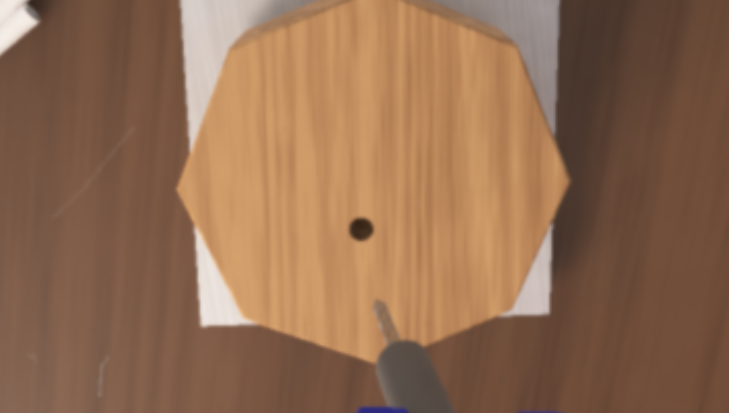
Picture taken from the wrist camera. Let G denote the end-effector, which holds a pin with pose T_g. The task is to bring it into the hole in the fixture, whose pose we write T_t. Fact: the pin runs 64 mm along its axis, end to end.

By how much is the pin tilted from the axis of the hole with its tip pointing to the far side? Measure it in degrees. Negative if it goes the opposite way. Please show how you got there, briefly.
Tip at (376, 299)
30 mm back along its center line: (417, 400)
If it were straight, that would be at (380, 402)
The difference has a component of 0.5 px to the far side
At about 7.7 px/mm, that's 0.5 / 7.7 = 0.1 mm
Its rear end leans asin(0.1 / 30) = 0° that way
Answer: 0

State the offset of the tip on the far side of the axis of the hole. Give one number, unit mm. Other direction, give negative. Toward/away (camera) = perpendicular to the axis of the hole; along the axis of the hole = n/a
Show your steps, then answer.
Tip at (376, 299), hole at (361, 229)
Gap along the axis ≈ 10.0 mm
Pushed straight in, it lands at (375, 273)
Its miss has a component of 44.7 px to the far side
Scale that way ≈ 5.99 px/mm
Offset = 44.7 / 5.99 = 7.5 mm
Answer: 7.5

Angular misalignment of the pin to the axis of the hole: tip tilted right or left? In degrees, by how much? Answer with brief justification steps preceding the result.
Tip at (376, 299)
30 mm back along its center line: (417, 400)
If it were straight, that would be at (380, 402)
The difference has a component of 36.8 px right
At about 8.51 px/mm, that's 36.8 / 8.51 = 4.3 mm
Its rear end leans asin(4.3 / 30) = 8° that way, so its tip points left
Answer: left, 8°

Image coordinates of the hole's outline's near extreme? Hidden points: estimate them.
(360, 217)

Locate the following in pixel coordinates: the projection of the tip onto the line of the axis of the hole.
(361, 252)

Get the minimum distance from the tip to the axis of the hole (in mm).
7.7 mm
